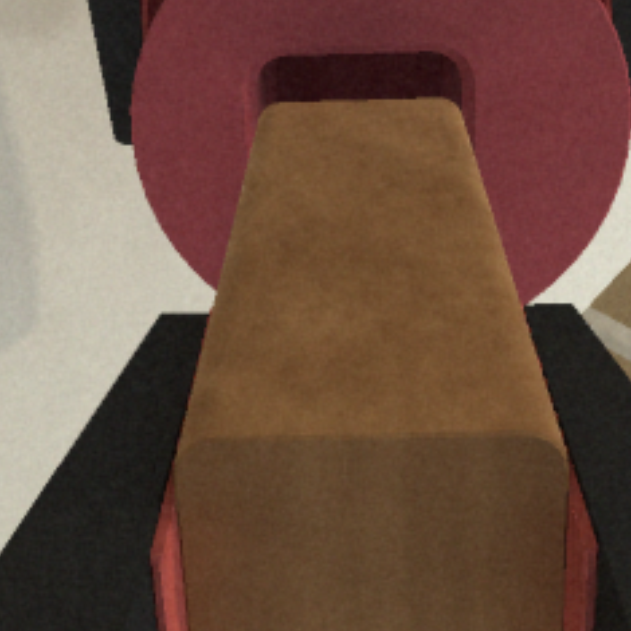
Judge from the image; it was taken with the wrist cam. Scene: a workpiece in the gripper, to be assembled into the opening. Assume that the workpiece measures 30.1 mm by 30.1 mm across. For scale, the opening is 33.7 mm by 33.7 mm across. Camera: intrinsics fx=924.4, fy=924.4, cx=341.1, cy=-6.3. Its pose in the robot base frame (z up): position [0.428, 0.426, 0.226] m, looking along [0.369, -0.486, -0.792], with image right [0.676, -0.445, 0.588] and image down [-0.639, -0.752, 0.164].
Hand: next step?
It's lined up and straight, so slide it straight in.
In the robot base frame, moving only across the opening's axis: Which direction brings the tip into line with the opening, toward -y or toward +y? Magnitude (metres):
0.0000 m
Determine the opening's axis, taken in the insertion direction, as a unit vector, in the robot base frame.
[0.52, -0.28, -0.80]
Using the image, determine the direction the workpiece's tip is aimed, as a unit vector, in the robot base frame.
[0.52, -0.28, -0.80]
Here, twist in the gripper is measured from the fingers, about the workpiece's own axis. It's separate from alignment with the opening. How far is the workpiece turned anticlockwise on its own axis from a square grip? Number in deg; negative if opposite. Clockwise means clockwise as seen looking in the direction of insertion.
0
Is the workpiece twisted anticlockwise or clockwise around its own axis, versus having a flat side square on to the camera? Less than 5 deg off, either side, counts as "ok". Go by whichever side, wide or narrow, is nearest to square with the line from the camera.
ok
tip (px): (362,193)
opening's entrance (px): (360,154)
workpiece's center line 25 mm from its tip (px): (364,286)
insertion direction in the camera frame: [0.01, -0.25, 0.97]
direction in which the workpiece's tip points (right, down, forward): [0.01, -0.25, 0.97]
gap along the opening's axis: 0.0139 m
